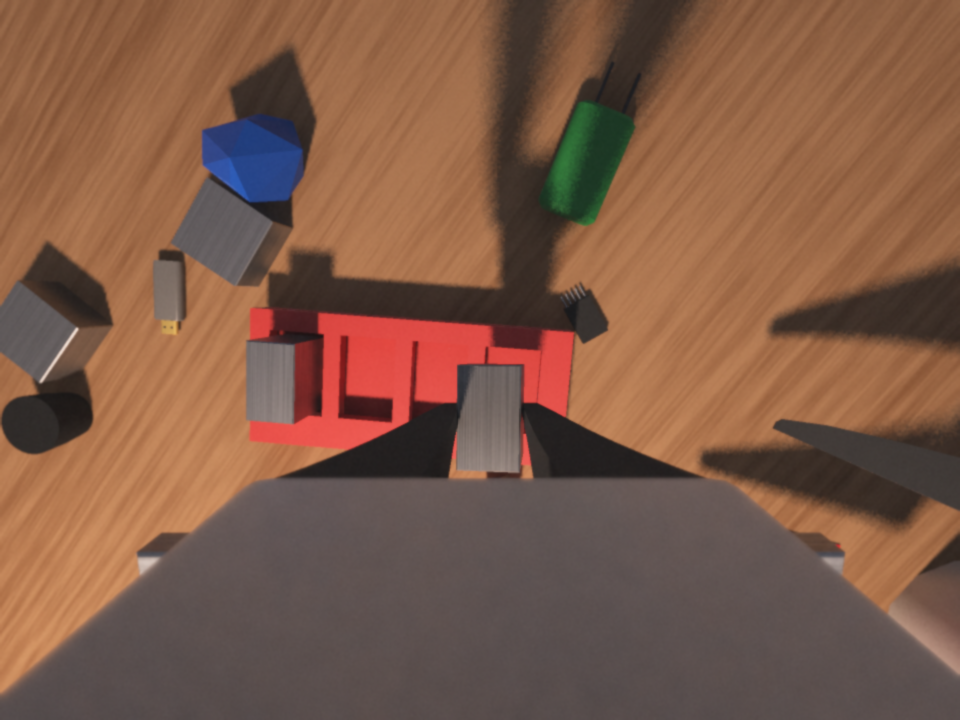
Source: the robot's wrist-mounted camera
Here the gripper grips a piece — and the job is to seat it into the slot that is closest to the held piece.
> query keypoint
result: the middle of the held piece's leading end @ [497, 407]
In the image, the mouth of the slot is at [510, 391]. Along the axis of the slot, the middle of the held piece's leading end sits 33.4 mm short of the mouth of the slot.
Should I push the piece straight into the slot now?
No. Swing the piece's rear end 3 degrees right and 7 degrees down in the image, pivoting on its leading end. Twist it 4 degrees clockwise, as seen from its rear end. Shift the piece 4.8 mm right. Then guide it straight in.
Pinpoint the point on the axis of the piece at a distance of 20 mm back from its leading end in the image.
[492, 413]
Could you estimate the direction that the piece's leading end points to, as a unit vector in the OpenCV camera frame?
[0.10, -0.01, 1.00]
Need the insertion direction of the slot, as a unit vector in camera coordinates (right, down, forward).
[0.05, -0.14, 0.99]
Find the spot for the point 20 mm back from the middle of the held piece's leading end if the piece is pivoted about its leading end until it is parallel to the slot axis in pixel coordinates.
[495, 420]
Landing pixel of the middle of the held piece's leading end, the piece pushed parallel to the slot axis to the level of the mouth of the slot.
[499, 391]
